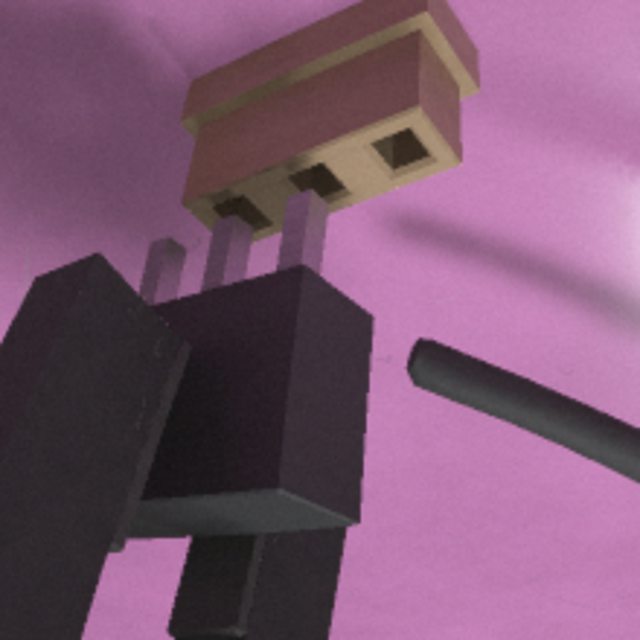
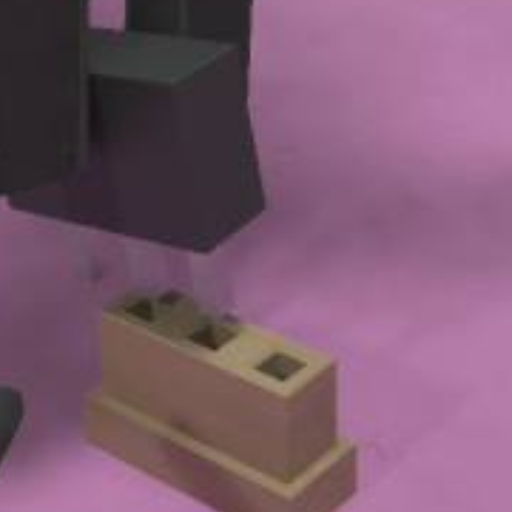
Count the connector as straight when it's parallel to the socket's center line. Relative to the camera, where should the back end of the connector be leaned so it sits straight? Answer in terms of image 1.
Toward the camera
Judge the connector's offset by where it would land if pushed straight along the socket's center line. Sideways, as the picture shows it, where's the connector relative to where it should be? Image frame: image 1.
Too far left
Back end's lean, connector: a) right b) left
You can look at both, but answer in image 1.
b
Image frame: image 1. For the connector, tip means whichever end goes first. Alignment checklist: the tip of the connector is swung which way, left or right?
right
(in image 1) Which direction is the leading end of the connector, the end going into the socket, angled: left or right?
right
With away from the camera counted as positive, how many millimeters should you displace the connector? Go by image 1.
-7.2 mm
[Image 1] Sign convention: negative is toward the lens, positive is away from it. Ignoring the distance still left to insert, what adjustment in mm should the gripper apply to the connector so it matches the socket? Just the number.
-7.2
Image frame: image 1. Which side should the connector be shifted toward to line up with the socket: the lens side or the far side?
the lens side
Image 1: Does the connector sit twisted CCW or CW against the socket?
It sits twisted 2° CCW.
